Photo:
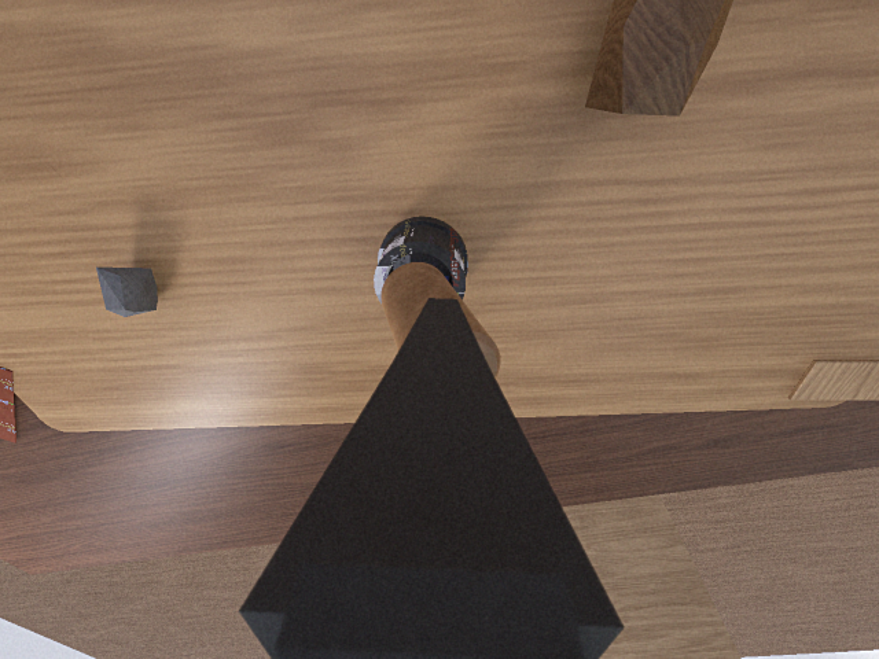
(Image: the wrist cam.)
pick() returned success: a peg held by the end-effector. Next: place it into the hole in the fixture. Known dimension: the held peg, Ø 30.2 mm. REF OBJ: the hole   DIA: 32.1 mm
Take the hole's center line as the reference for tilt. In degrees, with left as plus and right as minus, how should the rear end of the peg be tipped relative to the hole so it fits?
+17°
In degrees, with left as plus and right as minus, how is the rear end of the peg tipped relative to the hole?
-17°
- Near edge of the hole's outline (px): (424, 255)
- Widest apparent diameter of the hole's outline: 66 px
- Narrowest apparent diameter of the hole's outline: 59 px
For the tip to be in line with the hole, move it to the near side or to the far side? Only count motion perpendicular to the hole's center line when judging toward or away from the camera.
Far side
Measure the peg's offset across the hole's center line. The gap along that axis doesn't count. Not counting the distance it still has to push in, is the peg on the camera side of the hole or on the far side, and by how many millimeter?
On the camera side, 3.5 mm.
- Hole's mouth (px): (419, 285)
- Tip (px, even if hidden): (414, 292)
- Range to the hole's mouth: 18.0 cm
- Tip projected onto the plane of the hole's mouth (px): (416, 278)
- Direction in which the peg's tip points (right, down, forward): [-0.28, -0.50, 0.82]
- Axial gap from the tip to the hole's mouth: 14.0 mm
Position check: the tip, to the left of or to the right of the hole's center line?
Left
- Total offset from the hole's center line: 4.1 mm
